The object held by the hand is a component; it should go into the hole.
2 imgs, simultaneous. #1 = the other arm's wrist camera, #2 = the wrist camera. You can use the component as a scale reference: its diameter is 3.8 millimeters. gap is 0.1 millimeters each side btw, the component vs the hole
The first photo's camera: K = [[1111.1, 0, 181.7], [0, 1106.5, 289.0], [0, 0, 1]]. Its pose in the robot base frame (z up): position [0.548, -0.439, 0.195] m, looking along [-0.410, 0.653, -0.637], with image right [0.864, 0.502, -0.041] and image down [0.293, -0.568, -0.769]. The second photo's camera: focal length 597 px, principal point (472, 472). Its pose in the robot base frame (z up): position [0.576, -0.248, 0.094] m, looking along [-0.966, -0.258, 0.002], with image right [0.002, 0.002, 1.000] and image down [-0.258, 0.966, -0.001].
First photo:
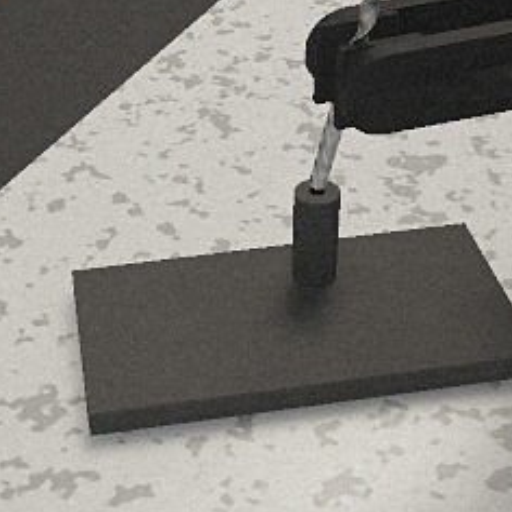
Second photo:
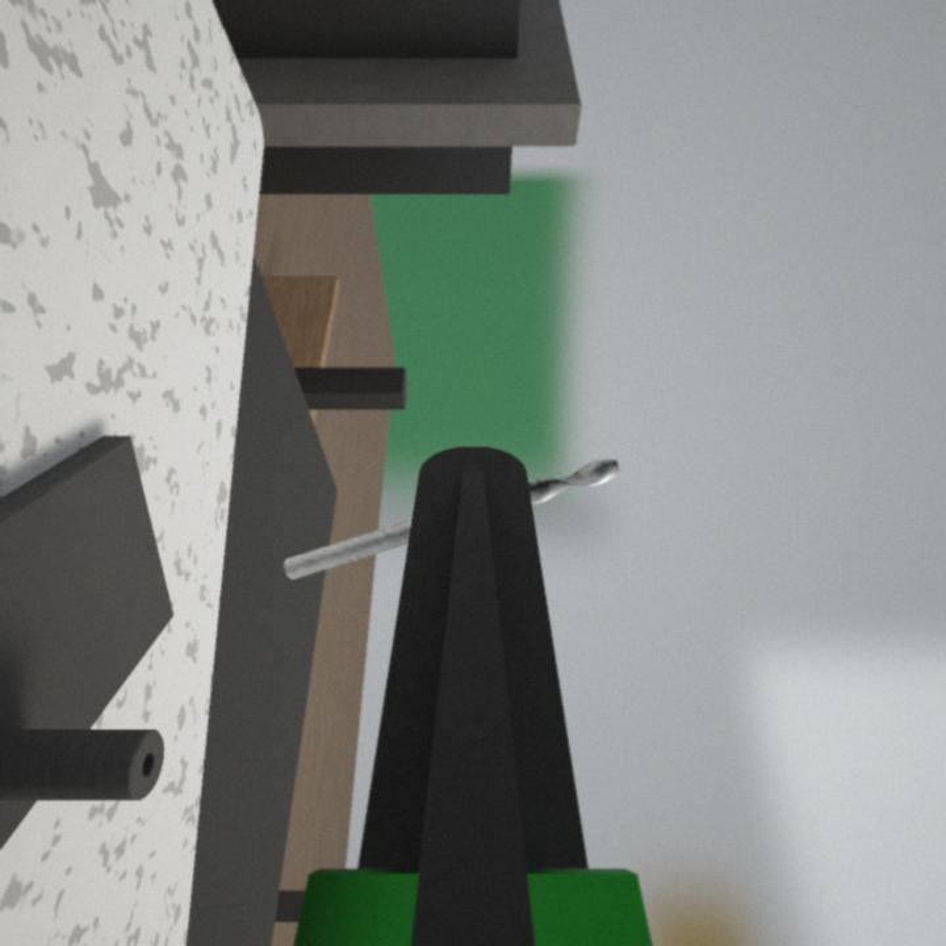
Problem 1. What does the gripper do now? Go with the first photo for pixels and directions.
Swing the component's rear end 8° left and 19° away from the camera, pivoting on its leading end. Move the component 37 mm away from the camera. Then slide it straight in.
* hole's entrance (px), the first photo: (317, 190)
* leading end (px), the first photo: (317, 183)
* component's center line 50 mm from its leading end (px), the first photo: (367, 13)
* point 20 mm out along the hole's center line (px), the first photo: (320, 122)
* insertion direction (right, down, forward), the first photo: [0.04, 0.77, 0.64]
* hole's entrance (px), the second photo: (149, 763)
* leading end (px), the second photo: (289, 569)
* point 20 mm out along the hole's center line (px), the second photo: (257, 763)
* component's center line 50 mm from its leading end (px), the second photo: (563, 483)
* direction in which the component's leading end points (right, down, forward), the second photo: [-0.93, 0.30, 0.19]
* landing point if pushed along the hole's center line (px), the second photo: (132, 569)
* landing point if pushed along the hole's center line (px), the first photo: (313, 283)
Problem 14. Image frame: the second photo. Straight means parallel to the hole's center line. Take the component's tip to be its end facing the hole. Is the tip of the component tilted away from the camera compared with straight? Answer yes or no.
yes
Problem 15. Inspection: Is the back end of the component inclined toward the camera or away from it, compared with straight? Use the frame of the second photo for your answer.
The back end is inclined 17° toward the camera.
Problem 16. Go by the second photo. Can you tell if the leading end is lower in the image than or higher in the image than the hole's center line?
higher
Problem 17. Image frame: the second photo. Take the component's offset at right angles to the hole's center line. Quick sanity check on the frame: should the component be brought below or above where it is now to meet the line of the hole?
Below
